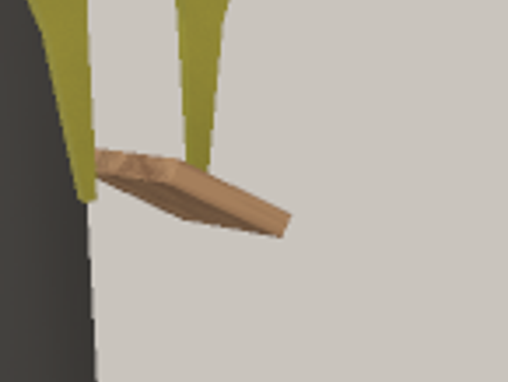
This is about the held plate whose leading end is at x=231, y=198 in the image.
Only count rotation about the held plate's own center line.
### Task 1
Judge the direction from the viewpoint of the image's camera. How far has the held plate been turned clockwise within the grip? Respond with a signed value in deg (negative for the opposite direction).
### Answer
+29
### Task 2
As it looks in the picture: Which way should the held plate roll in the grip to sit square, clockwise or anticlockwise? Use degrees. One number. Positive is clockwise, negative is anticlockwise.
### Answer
-29
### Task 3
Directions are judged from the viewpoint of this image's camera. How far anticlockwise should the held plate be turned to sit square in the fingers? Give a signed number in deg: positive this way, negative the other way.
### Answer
+29
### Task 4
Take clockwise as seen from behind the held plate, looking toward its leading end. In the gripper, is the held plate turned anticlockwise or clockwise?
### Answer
Anticlockwise
